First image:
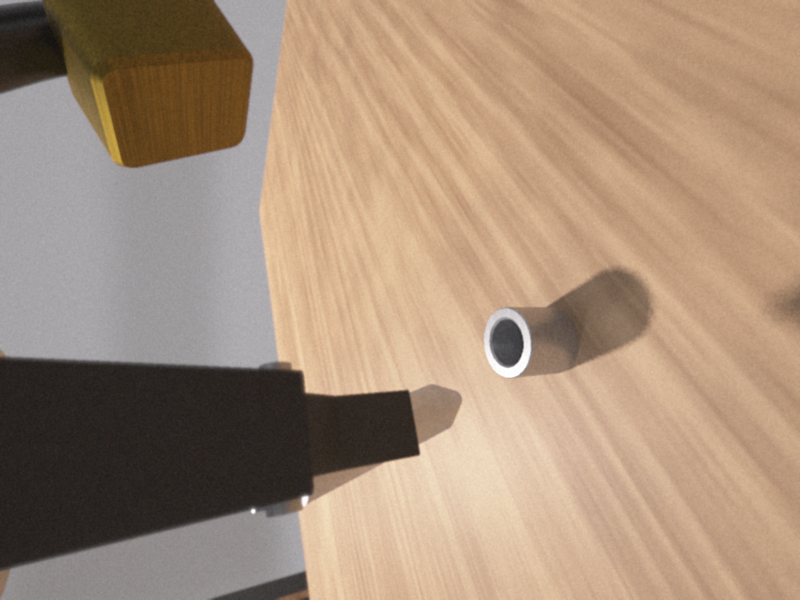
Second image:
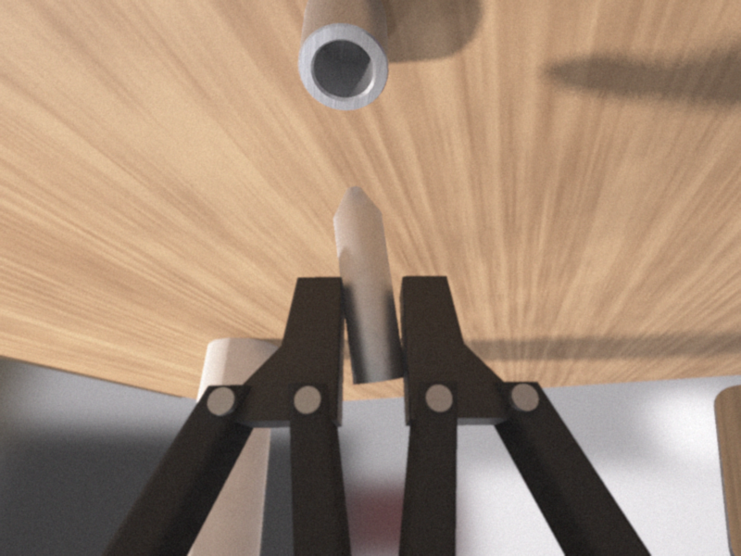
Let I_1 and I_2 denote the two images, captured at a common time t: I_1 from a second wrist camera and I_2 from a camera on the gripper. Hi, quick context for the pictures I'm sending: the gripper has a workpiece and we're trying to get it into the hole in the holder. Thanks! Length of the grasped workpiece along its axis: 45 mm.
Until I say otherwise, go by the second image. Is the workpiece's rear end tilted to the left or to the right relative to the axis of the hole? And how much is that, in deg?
9° right
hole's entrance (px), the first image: (505, 342)
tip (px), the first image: (456, 397)
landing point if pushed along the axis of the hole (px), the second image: (355, 124)
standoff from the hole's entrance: 22.9 mm
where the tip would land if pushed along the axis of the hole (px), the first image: (523, 389)
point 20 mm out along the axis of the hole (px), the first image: (449, 345)
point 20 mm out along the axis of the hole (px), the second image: (340, 132)
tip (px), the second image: (354, 190)

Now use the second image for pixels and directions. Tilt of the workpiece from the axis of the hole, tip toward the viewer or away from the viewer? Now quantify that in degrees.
14° toward

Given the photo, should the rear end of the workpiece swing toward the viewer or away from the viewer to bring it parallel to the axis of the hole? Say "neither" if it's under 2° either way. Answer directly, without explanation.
toward
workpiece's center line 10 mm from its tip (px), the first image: (428, 411)
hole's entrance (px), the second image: (343, 72)
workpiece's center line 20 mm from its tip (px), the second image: (364, 269)

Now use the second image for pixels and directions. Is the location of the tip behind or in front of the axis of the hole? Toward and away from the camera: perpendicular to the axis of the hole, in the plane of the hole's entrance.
behind

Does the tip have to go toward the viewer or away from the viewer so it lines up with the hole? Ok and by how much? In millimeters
14.5 mm toward

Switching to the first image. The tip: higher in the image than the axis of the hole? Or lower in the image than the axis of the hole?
lower
